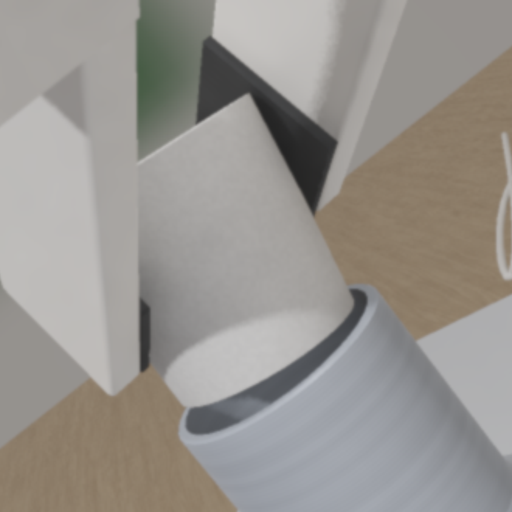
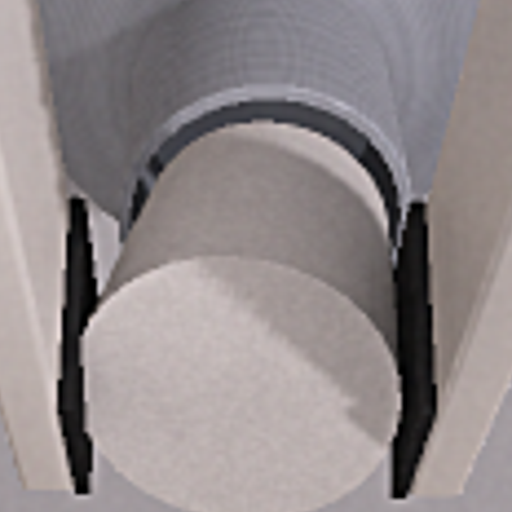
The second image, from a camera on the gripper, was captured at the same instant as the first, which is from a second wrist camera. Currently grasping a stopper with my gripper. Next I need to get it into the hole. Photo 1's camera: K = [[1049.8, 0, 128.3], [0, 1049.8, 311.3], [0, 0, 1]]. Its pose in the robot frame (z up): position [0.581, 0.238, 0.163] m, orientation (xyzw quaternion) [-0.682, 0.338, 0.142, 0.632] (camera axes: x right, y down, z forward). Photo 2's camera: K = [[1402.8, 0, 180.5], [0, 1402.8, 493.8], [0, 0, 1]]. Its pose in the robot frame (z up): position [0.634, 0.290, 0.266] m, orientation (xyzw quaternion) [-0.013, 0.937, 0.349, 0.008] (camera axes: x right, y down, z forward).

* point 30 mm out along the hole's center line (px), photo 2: (271, 379)
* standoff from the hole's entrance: 1.8 mm
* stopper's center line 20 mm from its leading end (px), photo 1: (190, 229)
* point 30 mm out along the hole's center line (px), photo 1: (141, 191)
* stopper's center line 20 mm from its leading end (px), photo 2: (247, 332)
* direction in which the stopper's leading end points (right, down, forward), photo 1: [0.53, 0.84, 0.12]
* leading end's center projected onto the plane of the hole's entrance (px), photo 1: (273, 360)
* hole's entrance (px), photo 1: (273, 359)
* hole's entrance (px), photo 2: (265, 226)
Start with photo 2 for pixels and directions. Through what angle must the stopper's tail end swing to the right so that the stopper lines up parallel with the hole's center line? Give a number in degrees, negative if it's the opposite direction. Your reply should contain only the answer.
7
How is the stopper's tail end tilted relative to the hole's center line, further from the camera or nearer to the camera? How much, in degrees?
0°
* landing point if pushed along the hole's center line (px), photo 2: (265, 226)
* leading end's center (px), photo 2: (265, 234)
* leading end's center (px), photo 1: (265, 350)
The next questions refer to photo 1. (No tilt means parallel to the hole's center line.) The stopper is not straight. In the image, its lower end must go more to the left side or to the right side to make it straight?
right
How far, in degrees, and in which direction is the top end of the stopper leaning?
6° to the right
